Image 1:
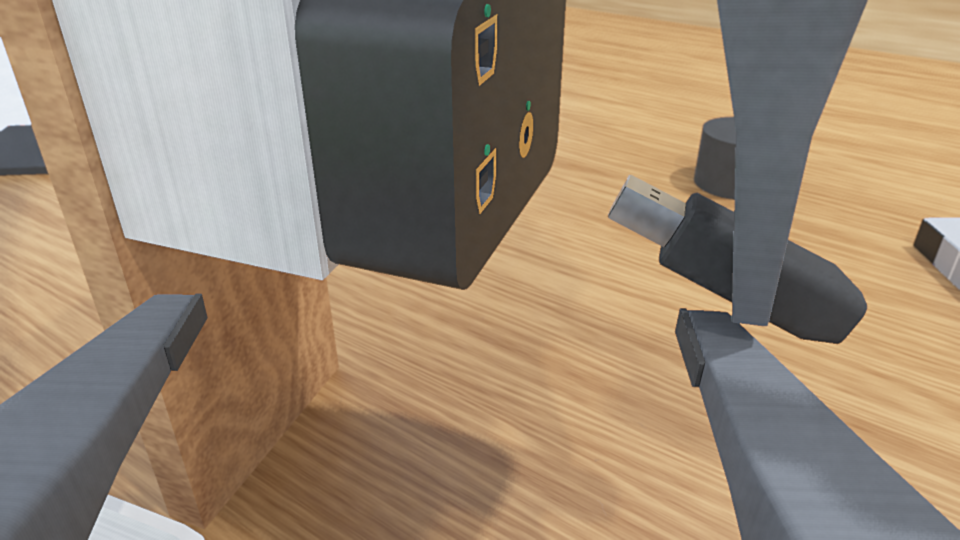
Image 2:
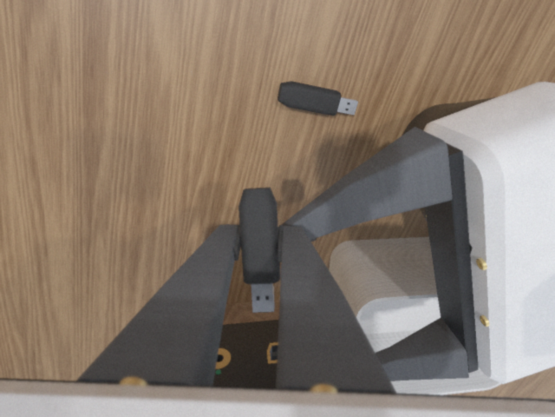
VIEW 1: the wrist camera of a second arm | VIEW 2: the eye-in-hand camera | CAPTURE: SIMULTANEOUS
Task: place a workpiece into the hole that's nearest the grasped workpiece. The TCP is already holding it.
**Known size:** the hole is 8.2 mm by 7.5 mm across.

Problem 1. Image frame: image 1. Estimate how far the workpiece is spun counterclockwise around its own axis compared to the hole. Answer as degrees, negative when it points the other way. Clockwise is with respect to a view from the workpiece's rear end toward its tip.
-8.8
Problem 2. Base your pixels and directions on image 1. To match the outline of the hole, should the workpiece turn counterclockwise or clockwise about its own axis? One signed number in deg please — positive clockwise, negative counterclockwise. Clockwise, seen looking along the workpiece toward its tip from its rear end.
-8.8
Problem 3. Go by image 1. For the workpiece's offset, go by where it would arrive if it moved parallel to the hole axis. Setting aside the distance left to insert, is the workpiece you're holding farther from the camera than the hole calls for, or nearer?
Farther
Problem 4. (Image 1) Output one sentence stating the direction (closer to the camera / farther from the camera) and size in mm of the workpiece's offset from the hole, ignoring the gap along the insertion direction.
The workpiece is 6.0 mm farther from the camera.
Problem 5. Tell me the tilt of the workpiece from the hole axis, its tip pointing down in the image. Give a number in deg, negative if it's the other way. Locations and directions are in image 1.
-18.8
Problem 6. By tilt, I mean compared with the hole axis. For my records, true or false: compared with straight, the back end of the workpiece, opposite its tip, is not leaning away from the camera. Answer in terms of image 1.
False
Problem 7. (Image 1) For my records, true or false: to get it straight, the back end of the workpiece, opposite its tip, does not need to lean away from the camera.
True
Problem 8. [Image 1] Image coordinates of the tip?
(617, 196)
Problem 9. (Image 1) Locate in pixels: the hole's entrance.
(486, 182)
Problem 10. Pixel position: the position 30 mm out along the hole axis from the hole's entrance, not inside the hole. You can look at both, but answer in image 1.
(646, 207)
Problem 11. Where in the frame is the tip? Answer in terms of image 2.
(264, 308)
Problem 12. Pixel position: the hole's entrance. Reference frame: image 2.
(279, 352)
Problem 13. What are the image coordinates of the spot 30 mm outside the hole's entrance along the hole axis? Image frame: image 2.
(279, 298)
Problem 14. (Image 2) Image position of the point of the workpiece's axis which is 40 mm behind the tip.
(258, 206)
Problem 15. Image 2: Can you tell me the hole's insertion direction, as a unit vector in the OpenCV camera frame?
[0.00, 0.88, 0.47]
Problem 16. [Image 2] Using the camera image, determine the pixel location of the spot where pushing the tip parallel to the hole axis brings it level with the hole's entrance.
(265, 350)
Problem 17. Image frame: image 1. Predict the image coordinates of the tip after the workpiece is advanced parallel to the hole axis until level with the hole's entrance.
(496, 177)
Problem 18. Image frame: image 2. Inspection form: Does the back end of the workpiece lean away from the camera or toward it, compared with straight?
The back end leans 21.3° away from the camera.
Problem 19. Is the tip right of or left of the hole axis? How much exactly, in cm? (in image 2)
left, 0.61 cm
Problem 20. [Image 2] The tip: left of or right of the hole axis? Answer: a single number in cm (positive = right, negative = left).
-0.61
